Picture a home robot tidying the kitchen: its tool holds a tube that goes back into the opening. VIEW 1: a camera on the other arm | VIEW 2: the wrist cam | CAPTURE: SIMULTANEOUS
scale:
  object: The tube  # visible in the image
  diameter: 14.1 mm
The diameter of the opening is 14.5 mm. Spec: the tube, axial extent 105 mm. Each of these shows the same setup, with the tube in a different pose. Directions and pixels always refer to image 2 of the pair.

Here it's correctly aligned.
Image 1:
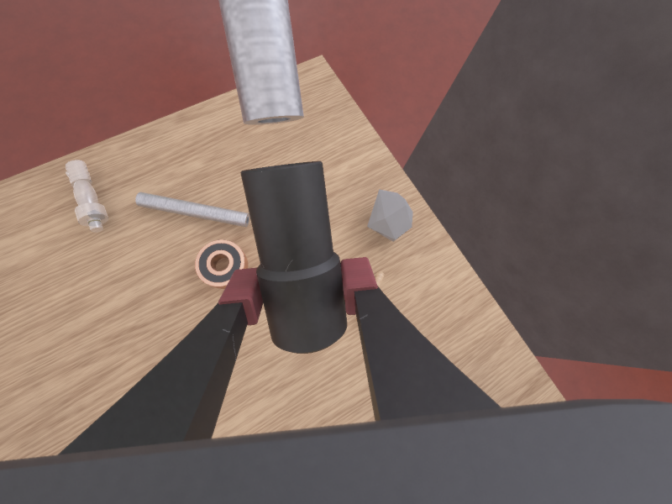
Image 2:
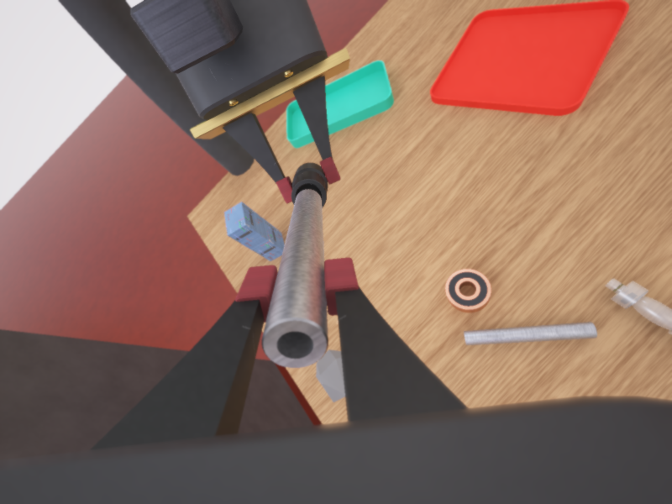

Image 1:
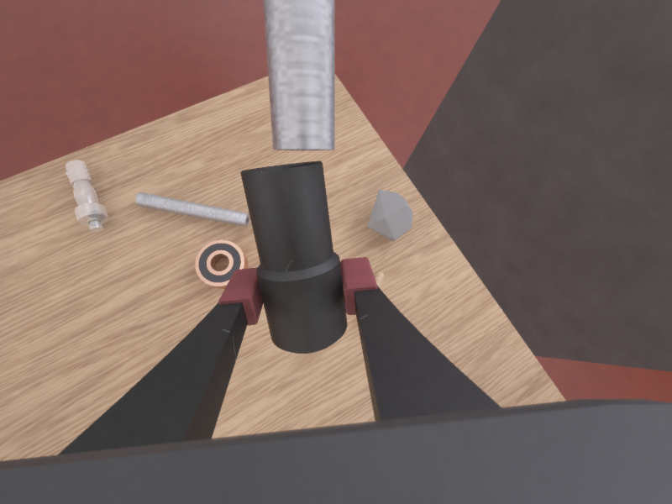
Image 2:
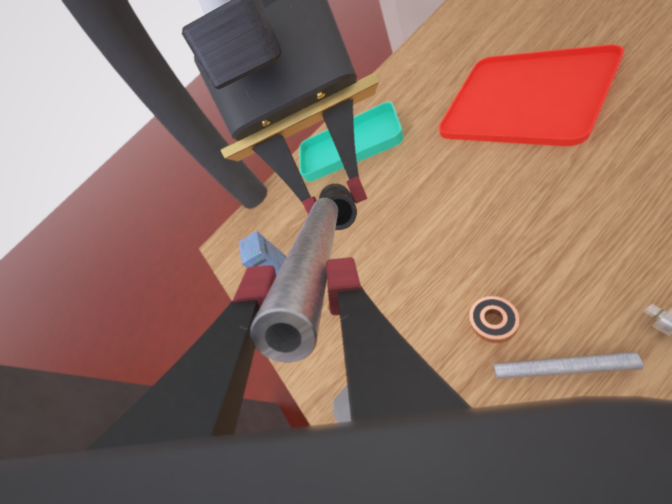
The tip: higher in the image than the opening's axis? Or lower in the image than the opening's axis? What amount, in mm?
higher, 2 mm
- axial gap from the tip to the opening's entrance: 3 mm
